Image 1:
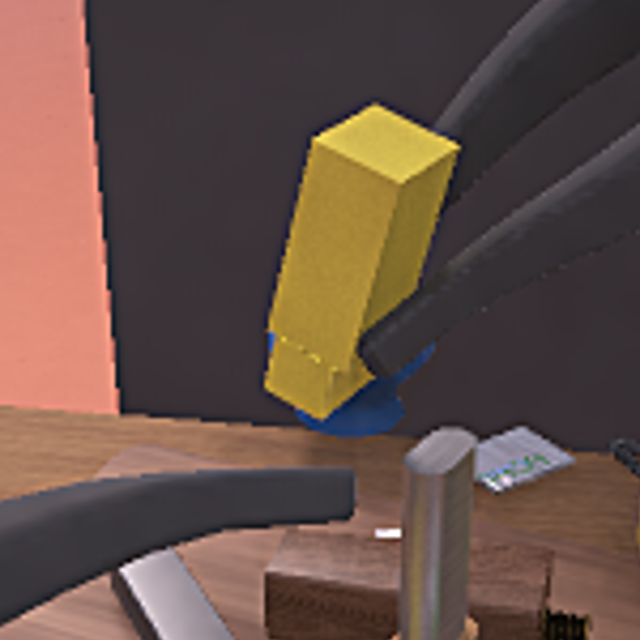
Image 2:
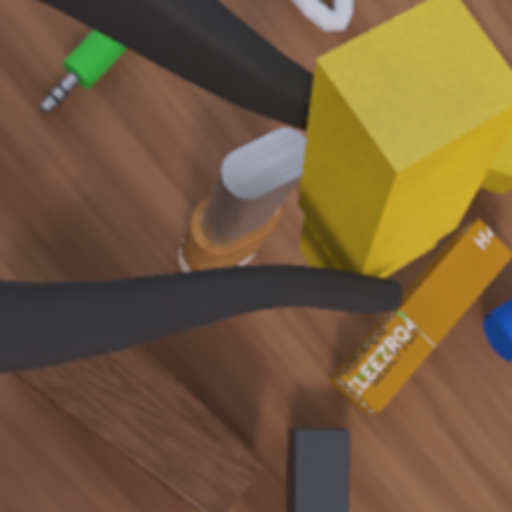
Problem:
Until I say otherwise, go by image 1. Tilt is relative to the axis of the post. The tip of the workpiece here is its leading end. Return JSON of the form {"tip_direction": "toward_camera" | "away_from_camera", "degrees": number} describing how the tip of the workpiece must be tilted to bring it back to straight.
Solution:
{"tip_direction": "toward_camera", "degrees": 7}
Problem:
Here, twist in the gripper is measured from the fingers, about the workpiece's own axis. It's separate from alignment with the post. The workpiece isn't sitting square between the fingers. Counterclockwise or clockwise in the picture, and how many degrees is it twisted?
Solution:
Counterclockwise, 32°
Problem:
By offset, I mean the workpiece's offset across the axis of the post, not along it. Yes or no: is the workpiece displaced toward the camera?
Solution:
No
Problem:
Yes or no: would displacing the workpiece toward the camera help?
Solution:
Yes
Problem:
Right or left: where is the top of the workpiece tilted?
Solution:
right
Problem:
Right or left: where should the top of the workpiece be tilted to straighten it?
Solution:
left
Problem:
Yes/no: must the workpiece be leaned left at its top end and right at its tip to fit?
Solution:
yes
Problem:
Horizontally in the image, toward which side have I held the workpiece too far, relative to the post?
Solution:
The left.
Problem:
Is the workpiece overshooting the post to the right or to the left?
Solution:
left
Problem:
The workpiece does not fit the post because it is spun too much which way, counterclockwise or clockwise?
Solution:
counterclockwise
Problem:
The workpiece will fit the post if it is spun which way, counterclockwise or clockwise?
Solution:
clockwise
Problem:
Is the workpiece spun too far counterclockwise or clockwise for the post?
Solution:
Counterclockwise
